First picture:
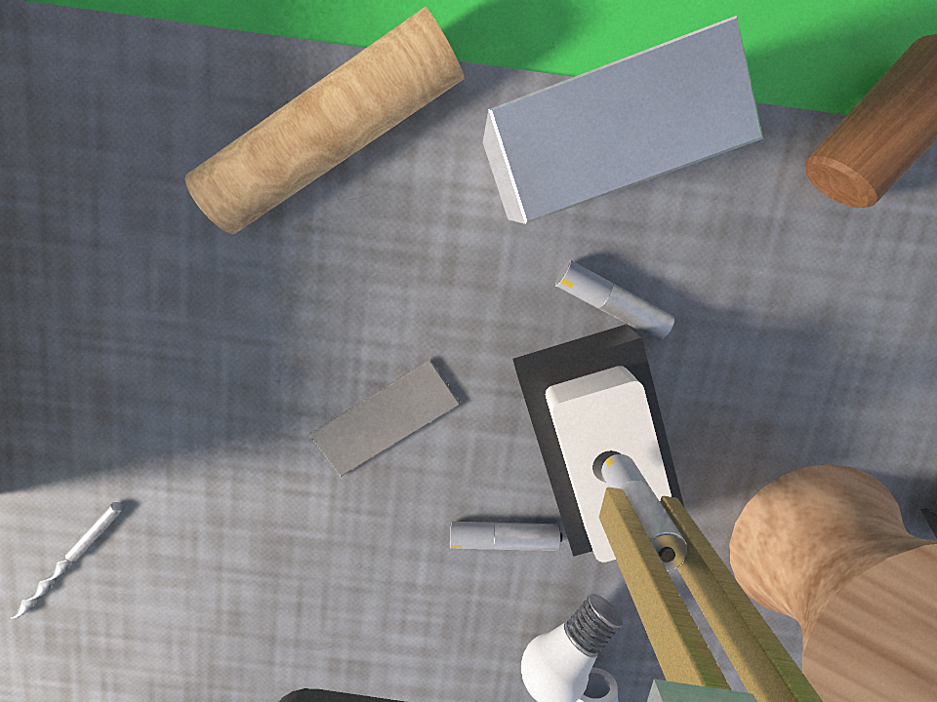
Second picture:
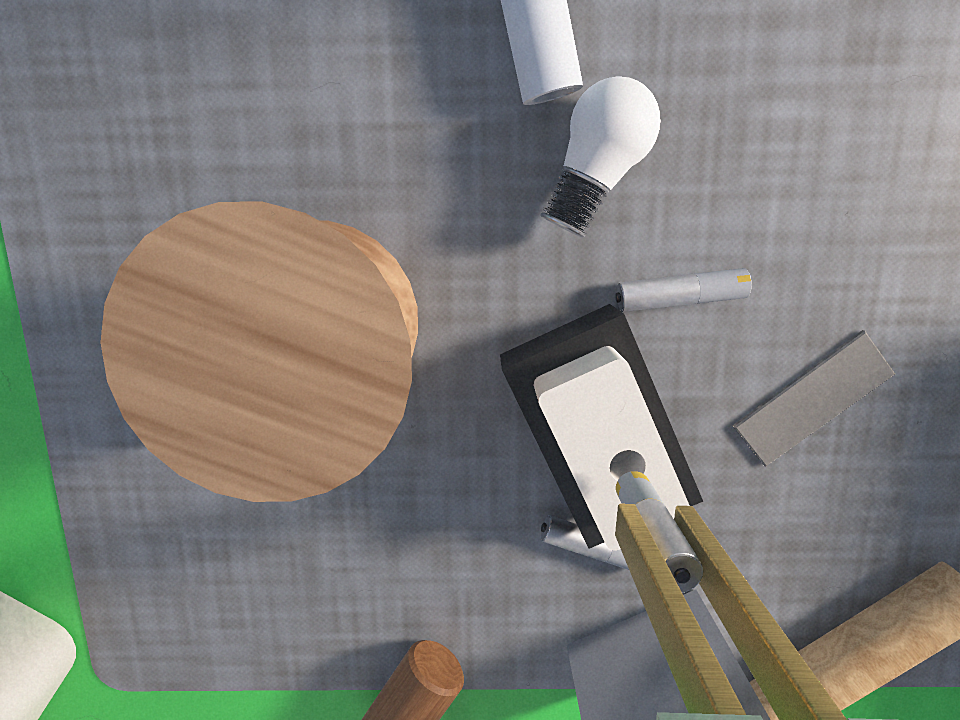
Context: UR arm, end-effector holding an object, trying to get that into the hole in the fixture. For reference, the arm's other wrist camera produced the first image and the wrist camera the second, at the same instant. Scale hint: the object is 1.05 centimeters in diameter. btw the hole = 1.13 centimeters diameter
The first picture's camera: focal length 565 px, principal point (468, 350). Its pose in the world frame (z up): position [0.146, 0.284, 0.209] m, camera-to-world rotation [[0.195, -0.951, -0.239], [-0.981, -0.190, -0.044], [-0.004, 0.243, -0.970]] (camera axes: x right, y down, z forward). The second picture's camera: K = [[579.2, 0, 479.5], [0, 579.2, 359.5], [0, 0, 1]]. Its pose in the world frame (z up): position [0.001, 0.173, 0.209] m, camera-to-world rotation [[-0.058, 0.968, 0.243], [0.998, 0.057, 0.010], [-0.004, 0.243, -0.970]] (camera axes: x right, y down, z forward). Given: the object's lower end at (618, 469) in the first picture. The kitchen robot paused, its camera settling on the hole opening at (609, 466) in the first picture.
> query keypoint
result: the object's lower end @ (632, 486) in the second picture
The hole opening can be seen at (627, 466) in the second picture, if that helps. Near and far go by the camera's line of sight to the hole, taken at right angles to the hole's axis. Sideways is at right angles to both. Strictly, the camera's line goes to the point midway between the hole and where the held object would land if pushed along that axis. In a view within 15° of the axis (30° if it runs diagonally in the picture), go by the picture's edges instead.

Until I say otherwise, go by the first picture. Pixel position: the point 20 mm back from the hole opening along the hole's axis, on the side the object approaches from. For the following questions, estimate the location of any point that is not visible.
(626, 497)

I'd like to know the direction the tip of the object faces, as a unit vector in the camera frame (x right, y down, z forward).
[0.00, -0.24, 0.97]

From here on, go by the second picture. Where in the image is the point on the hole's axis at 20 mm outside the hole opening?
(645, 496)

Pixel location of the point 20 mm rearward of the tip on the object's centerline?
(651, 520)

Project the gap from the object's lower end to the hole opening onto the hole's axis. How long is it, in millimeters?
7.8 mm

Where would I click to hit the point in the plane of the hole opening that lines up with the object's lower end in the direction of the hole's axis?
(626, 475)

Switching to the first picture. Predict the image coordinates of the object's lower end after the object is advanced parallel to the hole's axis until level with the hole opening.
(612, 458)

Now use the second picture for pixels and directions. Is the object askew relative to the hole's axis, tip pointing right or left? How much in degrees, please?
0°

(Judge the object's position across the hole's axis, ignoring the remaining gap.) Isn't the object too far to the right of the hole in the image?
No

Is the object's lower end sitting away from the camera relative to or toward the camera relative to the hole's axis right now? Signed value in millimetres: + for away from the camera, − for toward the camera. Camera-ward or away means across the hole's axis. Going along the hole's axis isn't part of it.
+2.5

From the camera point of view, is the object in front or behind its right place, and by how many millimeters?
Behind, 2.5 mm

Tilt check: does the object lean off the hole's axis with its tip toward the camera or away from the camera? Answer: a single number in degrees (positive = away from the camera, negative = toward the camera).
0

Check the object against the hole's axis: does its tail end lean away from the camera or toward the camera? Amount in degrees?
0°

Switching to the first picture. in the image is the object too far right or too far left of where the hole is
too far right

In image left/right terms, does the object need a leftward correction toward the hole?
Yes
